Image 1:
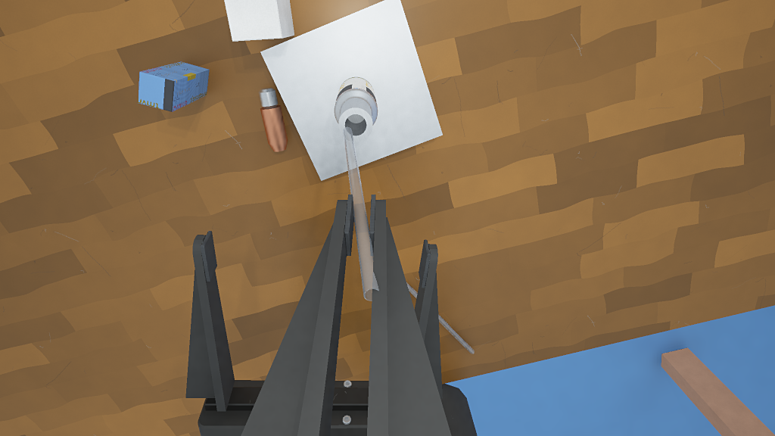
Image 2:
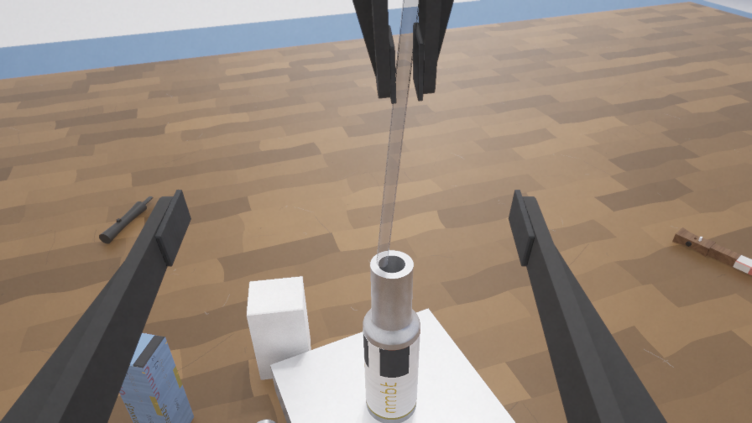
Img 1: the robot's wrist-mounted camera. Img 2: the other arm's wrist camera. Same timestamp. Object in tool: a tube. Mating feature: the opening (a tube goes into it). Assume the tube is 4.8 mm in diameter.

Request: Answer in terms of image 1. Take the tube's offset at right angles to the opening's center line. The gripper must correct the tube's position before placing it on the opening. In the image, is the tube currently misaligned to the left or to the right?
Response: To the left
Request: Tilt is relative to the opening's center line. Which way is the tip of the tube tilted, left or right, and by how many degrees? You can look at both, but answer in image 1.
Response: Left, 4 degrees
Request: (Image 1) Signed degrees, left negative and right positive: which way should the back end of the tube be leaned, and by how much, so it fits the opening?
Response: -4°
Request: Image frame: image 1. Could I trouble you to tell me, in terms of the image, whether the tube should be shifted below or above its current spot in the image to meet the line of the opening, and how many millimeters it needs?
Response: Above, 2.5 mm
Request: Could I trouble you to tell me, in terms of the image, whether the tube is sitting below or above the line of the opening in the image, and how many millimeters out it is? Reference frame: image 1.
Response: Below, 2.5 mm
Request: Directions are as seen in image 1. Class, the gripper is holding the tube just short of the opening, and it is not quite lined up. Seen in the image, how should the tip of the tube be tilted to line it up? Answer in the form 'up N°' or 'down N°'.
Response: down 7°
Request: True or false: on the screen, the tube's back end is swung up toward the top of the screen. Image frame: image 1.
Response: False
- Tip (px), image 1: [347, 131]
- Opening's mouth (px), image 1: [355, 125]
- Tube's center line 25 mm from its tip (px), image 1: [350, 150]
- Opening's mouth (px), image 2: [391, 264]
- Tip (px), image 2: [381, 262]
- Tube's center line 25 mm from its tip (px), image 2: [386, 218]
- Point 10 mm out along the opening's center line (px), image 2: [391, 245]
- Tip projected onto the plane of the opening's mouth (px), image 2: [381, 268]
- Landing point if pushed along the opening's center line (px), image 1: [347, 129]
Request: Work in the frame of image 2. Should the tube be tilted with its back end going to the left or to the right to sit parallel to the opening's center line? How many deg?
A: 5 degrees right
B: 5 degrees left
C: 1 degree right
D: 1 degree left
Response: B
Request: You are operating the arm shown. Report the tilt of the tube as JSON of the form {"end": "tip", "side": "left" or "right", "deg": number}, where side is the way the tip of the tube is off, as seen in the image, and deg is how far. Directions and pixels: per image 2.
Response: {"end": "tip", "side": "left", "deg": 5}
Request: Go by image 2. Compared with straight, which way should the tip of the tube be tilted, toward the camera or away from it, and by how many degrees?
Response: Toward the camera, 7°
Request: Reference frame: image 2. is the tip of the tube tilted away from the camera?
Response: yes
